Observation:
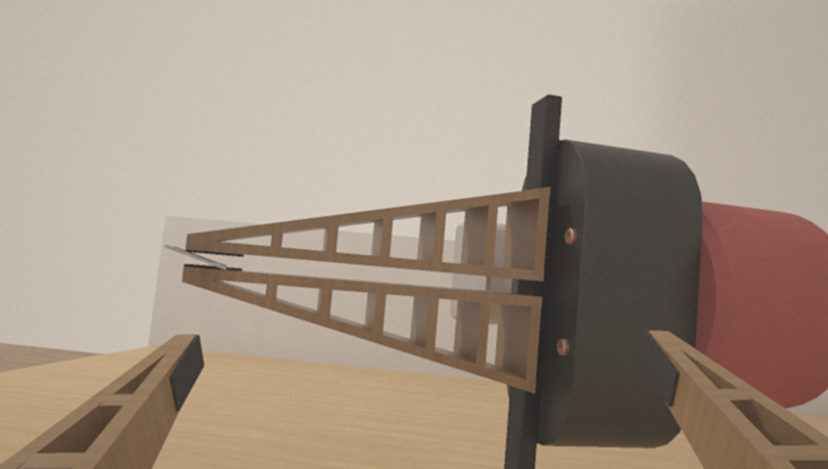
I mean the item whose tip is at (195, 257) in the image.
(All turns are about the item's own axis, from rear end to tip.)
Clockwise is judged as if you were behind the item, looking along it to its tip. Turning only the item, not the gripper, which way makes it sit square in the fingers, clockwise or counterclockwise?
clockwise
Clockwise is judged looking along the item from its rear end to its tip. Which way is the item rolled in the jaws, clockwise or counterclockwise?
counterclockwise
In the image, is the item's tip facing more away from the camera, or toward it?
toward
